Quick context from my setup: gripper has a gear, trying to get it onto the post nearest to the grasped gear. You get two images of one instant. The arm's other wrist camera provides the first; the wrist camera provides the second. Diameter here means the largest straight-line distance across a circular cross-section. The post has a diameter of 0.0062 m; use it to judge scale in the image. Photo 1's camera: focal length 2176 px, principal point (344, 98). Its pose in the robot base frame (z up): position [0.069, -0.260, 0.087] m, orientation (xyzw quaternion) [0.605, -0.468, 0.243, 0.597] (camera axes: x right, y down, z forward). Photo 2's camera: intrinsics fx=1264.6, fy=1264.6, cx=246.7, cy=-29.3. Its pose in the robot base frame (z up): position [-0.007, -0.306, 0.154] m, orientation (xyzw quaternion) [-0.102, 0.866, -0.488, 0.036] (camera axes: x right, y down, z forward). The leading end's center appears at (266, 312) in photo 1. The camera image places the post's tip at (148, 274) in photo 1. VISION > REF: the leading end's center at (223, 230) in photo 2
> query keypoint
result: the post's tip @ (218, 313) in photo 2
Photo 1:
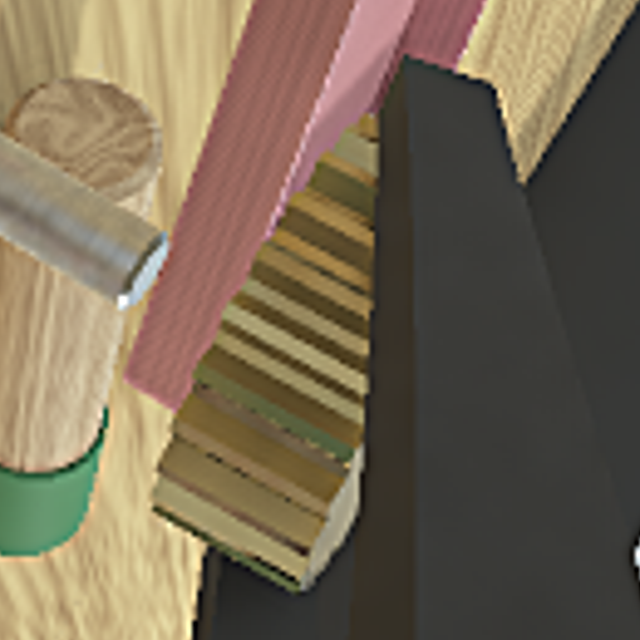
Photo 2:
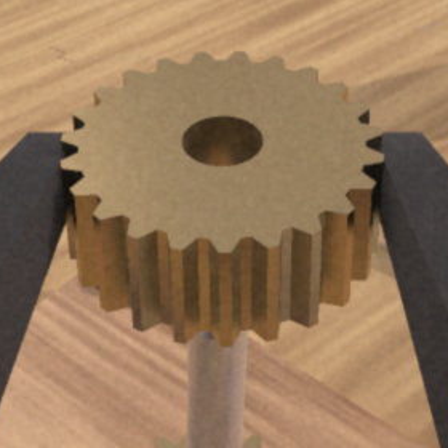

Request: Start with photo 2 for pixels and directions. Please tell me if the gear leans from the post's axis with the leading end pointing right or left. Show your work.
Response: Leading end at (223, 230)
10 mm back along its center line: (222, 152)
If it were straight, that would be at (226, 154)
The difference has a component of 3.7 px left
At about 10.16 px/mm, that's 3.7 / 10.16 = 0.4 mm
Its back end leans asin(0.4 / 10) = 2° that way, so its leading end points right
So: right
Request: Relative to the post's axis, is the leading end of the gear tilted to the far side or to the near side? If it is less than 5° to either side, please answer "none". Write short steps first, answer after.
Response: If it were straight, the gear would be seen about 47° from end-on
It's seen about 48° from end-on
Its back end leans 48 - 47 = 1° to the far side, so its leading end points to the near side
So: none
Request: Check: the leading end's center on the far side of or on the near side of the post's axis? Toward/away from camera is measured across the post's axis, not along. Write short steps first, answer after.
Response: Photo 2: leading end at (223, 230), post at (218, 313)
Photo 1: leading end at (266, 312), post at (148, 274)
Let g be the gap along the axis, d the offset away from photo 2's camera, and s the offset to the right in photo 2
s ≈ 0.2 mm
In photo 2 it looks 8.2 mm out along the axis: 0.69 g + 0.73 d = 8.2
In photo 1 it looks 8.4 mm out along the axis: 0.98 g + 0.17 d + 0.11 s = 8.4
Solving: g = 7.9 mm, d = 3.8 mm
So: far side
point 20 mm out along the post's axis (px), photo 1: (395, 424)
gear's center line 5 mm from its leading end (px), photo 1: (328, 346)
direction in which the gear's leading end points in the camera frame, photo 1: [-0.87, -0.46, 0.17]
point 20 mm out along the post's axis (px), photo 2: (224, 163)
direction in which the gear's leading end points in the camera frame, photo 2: [0.00, 0.86, 0.50]
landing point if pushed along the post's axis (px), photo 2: (221, 285)
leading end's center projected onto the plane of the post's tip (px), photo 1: (171, 254)
